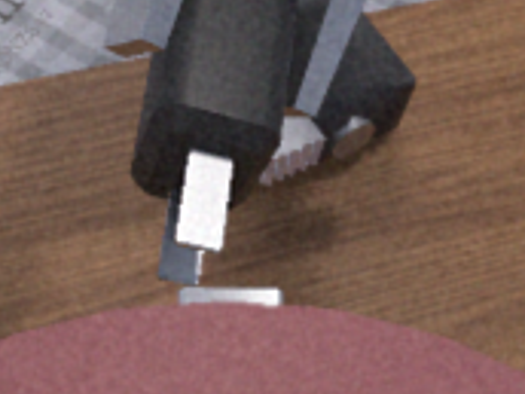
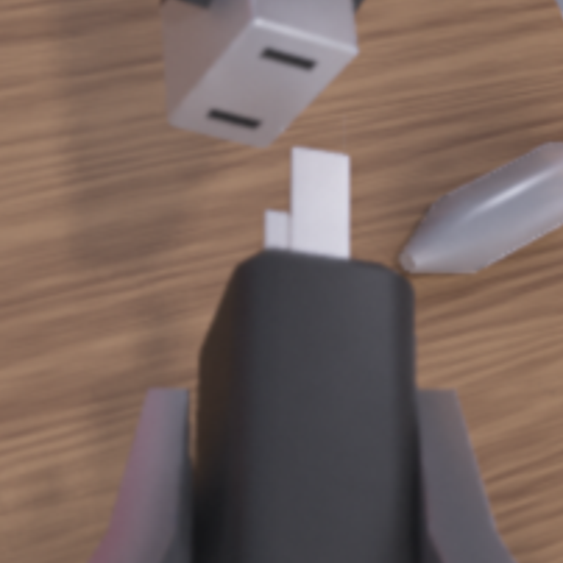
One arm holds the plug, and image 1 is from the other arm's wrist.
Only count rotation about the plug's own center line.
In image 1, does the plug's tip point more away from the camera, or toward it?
Toward
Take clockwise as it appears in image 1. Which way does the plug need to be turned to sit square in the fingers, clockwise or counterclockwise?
Clockwise
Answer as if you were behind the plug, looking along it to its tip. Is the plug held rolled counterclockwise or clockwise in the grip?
Clockwise
